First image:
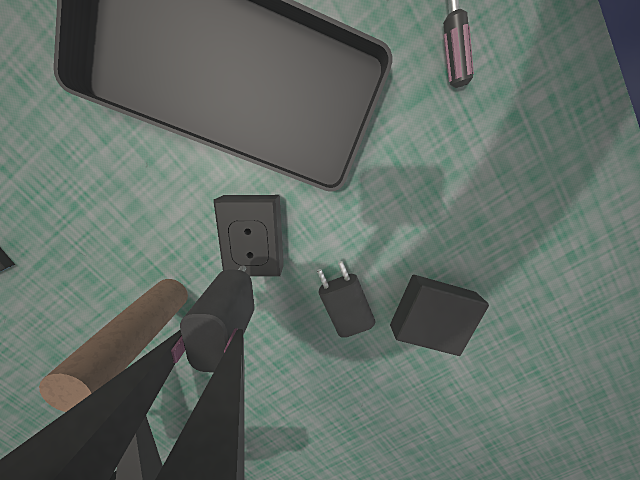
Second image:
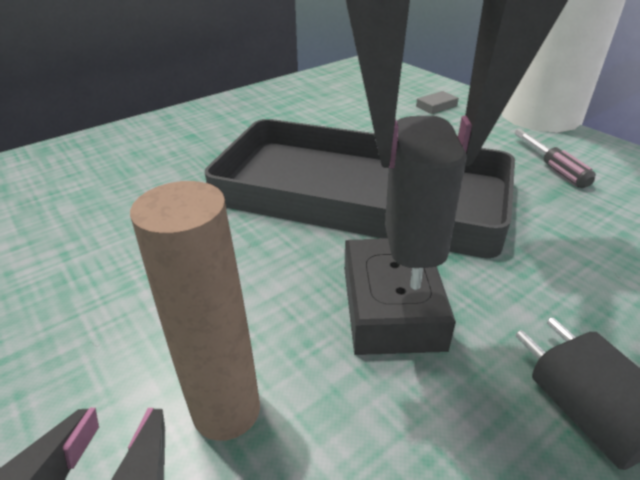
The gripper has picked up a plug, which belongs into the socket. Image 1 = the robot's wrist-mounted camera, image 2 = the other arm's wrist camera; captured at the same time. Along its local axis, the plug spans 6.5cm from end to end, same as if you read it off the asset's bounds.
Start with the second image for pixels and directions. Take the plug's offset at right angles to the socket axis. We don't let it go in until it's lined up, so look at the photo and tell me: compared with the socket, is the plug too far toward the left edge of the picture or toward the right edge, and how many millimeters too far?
Toward the right edge, 6 mm
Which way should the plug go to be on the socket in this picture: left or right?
left
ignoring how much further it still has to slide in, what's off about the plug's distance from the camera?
it's too close
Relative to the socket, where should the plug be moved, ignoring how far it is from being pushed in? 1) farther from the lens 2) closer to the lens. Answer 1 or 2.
1
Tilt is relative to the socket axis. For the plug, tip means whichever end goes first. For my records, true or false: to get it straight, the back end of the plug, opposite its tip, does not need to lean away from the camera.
False
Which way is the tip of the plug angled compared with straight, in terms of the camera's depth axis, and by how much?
Away from the camera, 3°
